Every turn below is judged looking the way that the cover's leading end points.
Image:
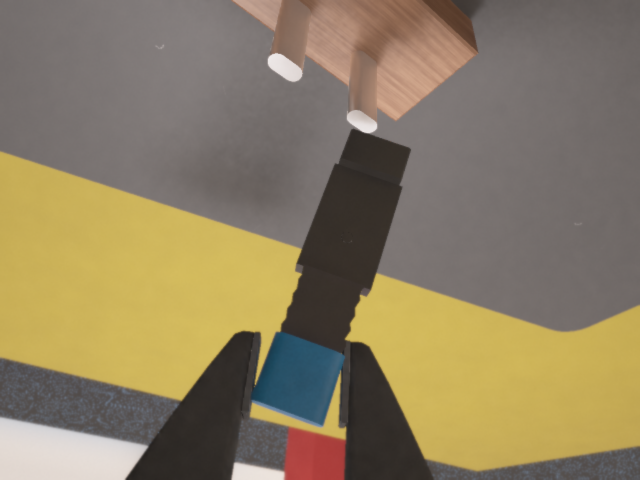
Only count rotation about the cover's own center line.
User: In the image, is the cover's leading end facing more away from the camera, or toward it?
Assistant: Away
